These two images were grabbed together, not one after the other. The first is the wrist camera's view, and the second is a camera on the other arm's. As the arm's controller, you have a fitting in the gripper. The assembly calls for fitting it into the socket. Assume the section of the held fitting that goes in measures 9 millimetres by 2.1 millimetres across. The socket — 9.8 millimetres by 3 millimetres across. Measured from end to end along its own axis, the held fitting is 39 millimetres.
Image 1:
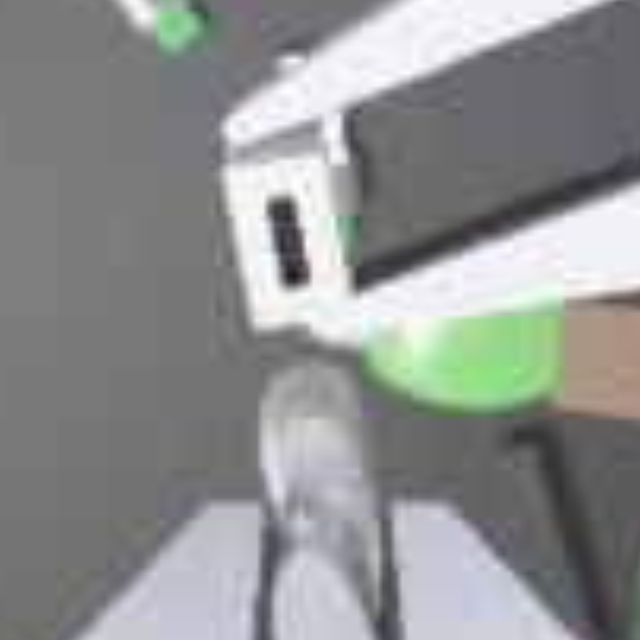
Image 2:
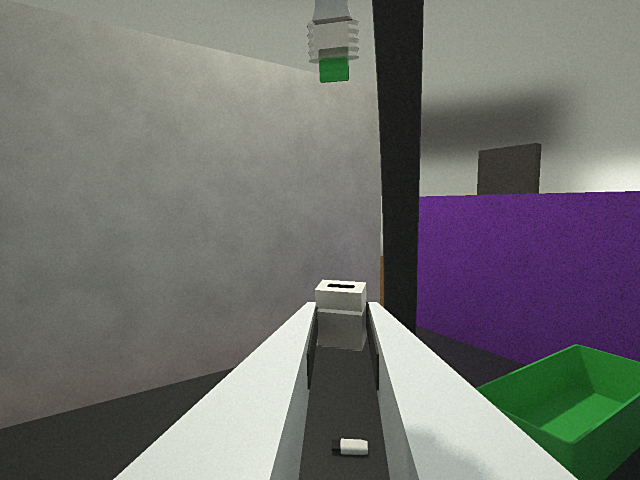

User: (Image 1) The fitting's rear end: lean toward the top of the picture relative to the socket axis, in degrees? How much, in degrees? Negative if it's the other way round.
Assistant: 0
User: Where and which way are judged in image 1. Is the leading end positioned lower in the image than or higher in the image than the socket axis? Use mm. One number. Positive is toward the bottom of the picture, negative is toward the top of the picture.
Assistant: -1.9
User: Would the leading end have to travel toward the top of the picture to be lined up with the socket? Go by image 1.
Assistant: No
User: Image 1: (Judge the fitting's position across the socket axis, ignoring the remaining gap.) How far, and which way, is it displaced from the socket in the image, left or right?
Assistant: 3.8 mm right
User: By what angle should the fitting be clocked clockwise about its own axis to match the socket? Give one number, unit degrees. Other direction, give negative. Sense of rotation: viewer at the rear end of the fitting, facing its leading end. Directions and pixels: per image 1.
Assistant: 3
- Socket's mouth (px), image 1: (288, 242)
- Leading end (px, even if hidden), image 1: (327, 439)
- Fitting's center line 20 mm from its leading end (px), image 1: (327, 537)
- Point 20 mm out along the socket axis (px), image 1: (285, 291)
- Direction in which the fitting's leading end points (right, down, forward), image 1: [0.07, -0.18, 0.98]
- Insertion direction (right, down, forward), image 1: [0.07, -0.18, 0.98]
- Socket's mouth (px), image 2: (340, 286)
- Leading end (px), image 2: (334, 81)
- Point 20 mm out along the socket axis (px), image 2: (339, 233)
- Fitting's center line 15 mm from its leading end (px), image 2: (332, 27)
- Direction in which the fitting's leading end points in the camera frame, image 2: [0.05, 0.97, 0.26]
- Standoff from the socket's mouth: 69.7 mm
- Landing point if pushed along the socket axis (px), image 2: (341, 290)
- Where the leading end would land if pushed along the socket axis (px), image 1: (326, 224)
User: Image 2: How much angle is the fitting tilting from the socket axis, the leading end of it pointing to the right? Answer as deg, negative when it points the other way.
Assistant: 0
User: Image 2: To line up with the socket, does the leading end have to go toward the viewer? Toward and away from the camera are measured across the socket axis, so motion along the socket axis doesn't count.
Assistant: No
